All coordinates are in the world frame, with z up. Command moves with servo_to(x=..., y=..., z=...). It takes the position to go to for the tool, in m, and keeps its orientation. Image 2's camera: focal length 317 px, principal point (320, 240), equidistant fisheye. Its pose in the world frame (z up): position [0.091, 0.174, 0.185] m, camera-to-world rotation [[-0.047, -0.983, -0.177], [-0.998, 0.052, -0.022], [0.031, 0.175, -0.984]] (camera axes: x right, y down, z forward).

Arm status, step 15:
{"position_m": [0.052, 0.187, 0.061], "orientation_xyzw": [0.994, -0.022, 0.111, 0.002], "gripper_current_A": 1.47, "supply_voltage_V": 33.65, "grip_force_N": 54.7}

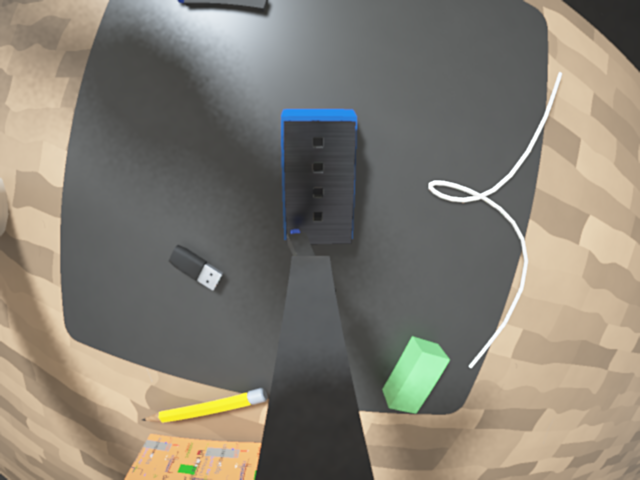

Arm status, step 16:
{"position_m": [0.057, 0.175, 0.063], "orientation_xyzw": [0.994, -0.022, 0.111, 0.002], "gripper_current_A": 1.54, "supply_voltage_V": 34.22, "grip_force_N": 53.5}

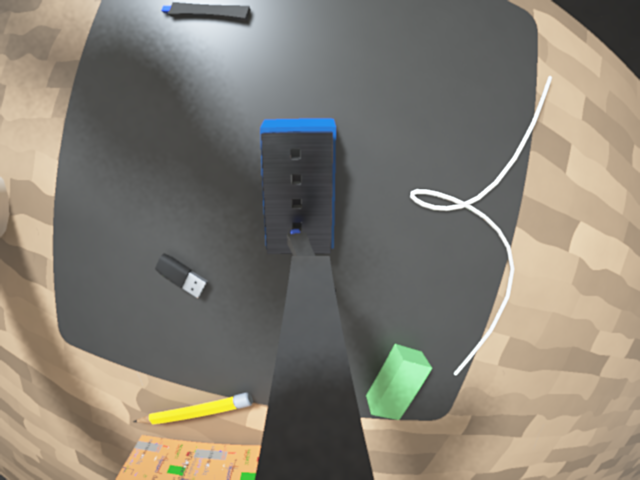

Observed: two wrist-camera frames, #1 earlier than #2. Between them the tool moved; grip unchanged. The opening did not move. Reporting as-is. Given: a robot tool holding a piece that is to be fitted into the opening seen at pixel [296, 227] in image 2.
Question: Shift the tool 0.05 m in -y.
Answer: servo_to(x=0.057, y=0.125, z=0.063)
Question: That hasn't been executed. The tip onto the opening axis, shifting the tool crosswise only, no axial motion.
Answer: servo_to(x=0.058, y=0.174, z=0.063)
